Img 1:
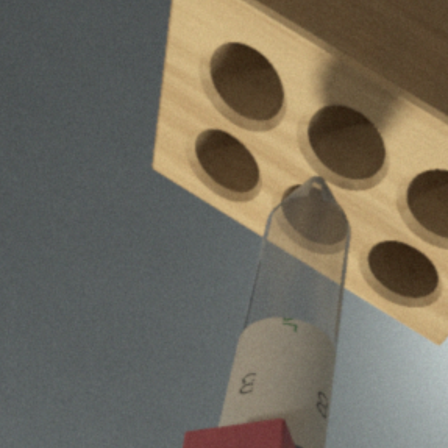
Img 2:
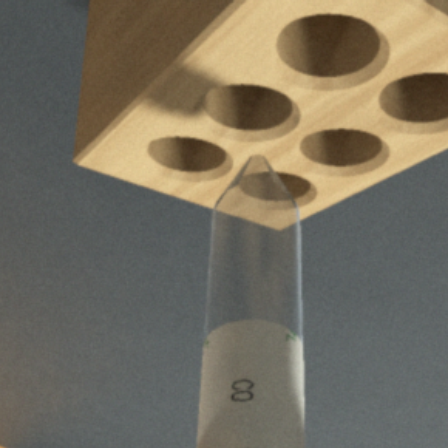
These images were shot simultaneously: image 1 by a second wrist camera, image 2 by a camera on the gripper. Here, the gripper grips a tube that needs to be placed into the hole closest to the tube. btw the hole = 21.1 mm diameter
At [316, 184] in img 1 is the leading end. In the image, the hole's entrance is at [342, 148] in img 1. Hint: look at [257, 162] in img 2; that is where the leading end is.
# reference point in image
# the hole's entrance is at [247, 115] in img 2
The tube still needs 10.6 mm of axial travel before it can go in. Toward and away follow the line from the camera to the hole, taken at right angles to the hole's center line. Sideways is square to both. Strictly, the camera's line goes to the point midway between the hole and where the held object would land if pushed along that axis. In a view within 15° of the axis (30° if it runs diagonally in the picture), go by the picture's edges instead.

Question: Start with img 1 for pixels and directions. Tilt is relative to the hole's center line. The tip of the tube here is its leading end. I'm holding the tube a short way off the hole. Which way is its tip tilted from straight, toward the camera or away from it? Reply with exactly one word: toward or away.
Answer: away

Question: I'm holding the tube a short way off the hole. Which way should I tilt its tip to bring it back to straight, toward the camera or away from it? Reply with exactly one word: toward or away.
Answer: toward

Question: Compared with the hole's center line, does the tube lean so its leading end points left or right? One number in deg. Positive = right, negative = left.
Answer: -16

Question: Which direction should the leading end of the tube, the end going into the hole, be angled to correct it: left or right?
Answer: right

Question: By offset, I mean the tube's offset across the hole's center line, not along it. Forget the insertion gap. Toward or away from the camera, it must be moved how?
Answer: Toward the camera

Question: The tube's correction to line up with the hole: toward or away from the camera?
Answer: Toward
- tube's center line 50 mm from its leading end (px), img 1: [289, 337]
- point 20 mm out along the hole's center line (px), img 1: [303, 199]
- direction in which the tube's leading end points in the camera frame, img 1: [0.14, -0.77, 0.62]
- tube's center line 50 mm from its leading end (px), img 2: [253, 334]
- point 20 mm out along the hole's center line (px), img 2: [242, 194]
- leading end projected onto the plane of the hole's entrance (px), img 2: [259, 121]
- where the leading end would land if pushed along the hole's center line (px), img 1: [335, 158]
